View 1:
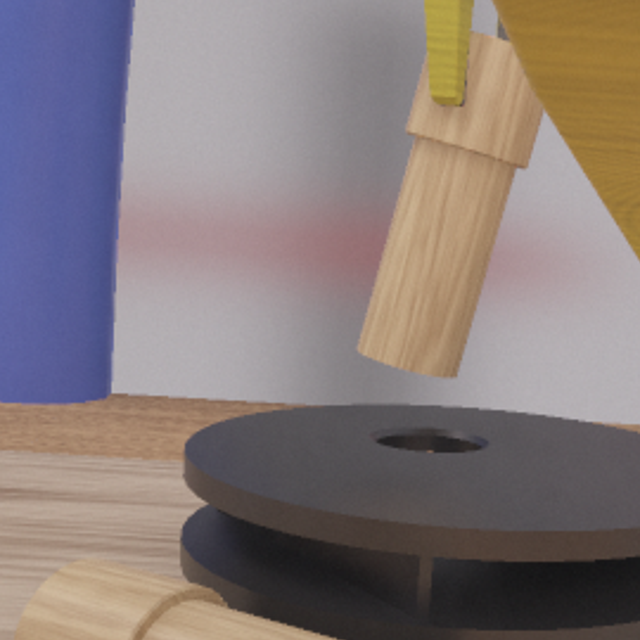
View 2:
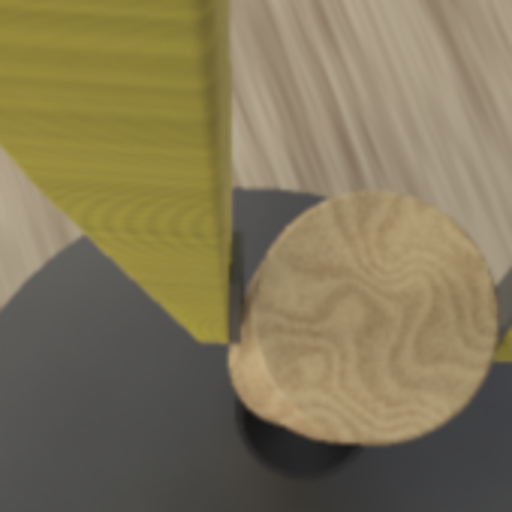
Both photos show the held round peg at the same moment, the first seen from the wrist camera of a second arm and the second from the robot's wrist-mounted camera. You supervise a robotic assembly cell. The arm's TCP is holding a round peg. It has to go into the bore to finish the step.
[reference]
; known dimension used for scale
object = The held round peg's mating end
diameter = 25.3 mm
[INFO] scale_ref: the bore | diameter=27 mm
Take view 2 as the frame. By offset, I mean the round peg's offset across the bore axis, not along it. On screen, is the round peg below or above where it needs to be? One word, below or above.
above
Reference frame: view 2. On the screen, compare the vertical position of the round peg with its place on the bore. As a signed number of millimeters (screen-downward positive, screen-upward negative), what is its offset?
-5.9 mm
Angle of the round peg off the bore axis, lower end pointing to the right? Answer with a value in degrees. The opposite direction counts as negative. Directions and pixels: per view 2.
-4
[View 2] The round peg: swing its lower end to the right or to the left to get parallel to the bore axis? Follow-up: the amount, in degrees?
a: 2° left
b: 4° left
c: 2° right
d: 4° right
d
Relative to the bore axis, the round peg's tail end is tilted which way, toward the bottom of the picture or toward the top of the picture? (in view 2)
Down
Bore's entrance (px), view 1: (429, 439)
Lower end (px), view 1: (407, 362)
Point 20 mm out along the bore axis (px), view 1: (435, 360)
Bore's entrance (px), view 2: (304, 410)
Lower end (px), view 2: (293, 361)
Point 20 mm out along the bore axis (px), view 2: (311, 389)
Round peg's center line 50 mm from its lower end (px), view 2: (336, 338)
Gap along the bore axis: 19.2 mm
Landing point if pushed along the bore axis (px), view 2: (288, 383)
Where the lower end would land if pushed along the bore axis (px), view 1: (402, 438)
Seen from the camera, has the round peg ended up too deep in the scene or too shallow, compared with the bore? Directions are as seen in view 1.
Too shallow
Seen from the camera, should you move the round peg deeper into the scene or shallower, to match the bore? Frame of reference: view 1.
Deeper
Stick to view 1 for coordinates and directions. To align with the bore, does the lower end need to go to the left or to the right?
Right
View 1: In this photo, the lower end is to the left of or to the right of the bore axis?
Left
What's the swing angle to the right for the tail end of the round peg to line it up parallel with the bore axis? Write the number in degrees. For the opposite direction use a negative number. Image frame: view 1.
-12
